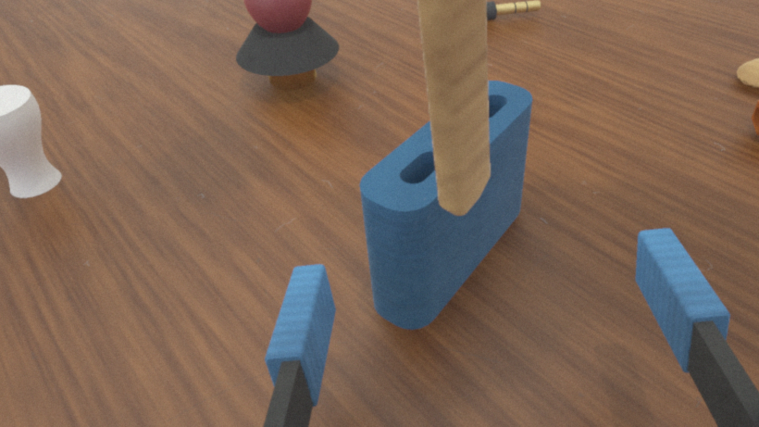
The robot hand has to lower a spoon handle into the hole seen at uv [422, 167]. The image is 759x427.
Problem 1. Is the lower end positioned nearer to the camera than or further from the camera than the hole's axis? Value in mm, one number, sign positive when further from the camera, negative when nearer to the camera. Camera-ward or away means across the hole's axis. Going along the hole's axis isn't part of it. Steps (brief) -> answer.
Lower end at (465, 201), hole at (422, 167)
Gap along the axis ≈ 20.2 mm
Pushed straight in, it lands at (463, 269)
Its miss has a component of 101.7 px nearer to the camera
Scale that way ≈ 2.74 px/mm
Offset = 101.7 / 2.74 = 37.1 mm
So: -37.1
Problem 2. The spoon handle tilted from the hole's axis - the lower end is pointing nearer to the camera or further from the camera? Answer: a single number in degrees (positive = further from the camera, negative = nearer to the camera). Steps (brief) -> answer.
If it were straight, the spoon handle would be seen about 48° from end-on
It's seen about 45° from end-on
Its rear end leans 48 - 45 = 3° nearer to the camera, so its lower end points further from the camera
So: +3
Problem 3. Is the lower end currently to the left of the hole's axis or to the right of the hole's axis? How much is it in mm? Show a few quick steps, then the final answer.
Lower end at (465, 201), hole at (422, 167)
Gap along the axis ≈ 20.2 mm
Pushed straight in, it lands at (463, 269)
Its miss has a component of 40.6 px to the right
Scale that way ≈ 4.02 px/mm
Offset = 40.6 / 4.02 = 10.1 mm
So: right, 10.1 mm
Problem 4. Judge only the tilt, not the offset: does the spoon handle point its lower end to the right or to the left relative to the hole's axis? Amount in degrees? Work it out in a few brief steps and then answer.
Lower end at (465, 201)
30 mm back along its center line: (457, 73)
If it were straight, that would be at (469, 68)
The difference has a component of 12.4 px to the left
At about 5.98 px/mm, that's 12.4 / 5.98 = 2.1 mm
Its rear end leans asin(2.1 / 30) = 4° that way, so its lower end points to the right
So: right, 4 deg
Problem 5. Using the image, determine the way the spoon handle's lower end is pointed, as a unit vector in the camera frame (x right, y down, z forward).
[0.09, 0.76, 0.65]
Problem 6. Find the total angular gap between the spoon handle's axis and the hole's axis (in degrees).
5 deg
